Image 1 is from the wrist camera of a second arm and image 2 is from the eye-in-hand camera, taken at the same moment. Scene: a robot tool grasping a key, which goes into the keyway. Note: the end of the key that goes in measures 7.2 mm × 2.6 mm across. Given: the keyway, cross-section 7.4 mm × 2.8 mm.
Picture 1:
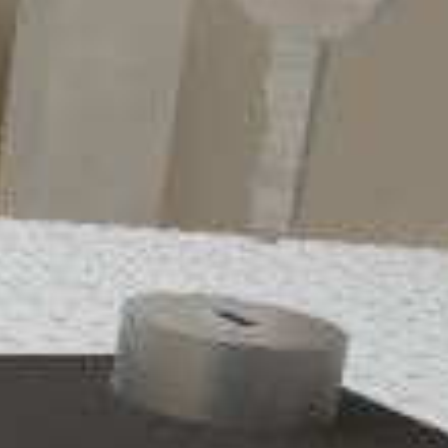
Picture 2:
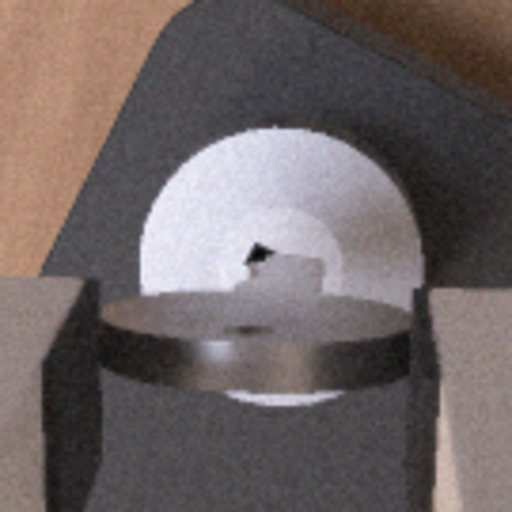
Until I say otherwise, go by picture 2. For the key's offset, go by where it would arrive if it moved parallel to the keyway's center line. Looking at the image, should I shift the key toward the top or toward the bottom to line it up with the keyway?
Shift it toward the bottom of the image.
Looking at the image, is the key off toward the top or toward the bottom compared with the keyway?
It's off toward the top of the image.
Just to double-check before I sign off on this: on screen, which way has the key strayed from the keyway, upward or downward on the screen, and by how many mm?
Upward, 2.4 mm
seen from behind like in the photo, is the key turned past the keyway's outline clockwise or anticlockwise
anticlockwise
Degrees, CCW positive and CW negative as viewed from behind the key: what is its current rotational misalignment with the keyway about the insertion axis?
26°
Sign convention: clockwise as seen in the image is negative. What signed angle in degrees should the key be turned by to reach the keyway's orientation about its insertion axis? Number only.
-26
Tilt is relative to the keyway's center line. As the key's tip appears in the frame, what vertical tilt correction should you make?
Tip tilted up
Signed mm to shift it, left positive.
1.2 mm
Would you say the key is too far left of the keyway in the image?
No
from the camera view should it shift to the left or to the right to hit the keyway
to the left
